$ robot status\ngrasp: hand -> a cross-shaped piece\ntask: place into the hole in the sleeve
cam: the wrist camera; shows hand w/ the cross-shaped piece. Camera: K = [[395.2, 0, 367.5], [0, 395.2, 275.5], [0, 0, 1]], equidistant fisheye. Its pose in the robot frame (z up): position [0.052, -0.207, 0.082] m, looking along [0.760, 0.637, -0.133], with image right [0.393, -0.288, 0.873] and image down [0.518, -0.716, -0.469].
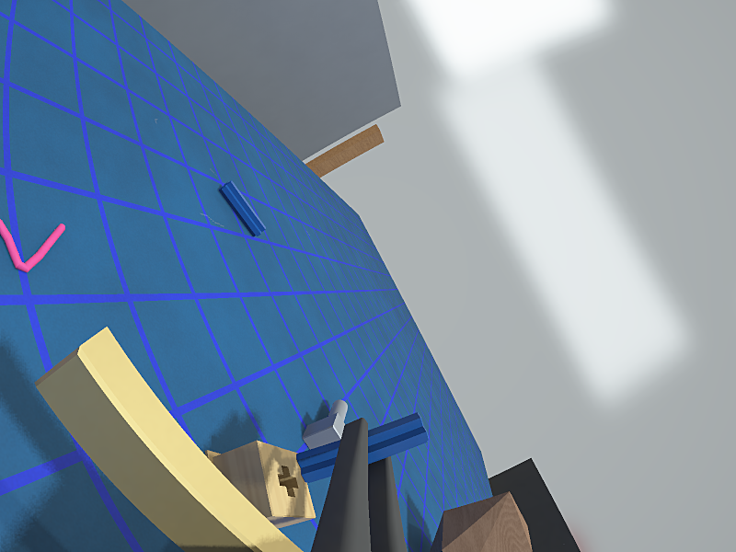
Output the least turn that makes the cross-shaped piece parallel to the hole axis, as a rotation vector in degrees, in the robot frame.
[2, -18, 0]
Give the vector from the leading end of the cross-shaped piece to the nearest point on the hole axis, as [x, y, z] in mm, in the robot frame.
[1.7, -1.7, 0.0]
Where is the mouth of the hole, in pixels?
x=288, y=481
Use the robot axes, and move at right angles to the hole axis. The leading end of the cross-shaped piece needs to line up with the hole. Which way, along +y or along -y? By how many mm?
2 mm -y
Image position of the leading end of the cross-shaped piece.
x=301, y=468
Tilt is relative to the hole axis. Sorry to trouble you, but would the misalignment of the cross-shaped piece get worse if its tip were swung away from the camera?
No
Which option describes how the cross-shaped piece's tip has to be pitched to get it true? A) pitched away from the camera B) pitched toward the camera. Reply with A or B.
A
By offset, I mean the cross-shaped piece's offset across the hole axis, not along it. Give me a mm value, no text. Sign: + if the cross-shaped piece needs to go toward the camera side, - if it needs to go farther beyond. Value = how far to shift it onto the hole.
-1
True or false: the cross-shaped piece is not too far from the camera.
True
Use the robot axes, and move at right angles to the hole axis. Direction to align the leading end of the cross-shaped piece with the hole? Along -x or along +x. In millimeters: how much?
2 mm +x
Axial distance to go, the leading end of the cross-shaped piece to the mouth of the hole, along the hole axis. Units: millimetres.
7 mm
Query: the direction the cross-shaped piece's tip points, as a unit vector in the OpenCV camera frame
[-0.94, 0.31, -0.13]
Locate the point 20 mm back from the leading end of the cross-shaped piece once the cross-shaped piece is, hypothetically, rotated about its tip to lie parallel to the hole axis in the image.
x=362, y=445
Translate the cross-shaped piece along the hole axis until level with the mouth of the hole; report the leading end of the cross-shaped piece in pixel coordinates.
x=283, y=475
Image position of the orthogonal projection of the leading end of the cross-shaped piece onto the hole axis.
x=306, y=475
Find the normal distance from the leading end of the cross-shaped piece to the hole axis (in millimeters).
2
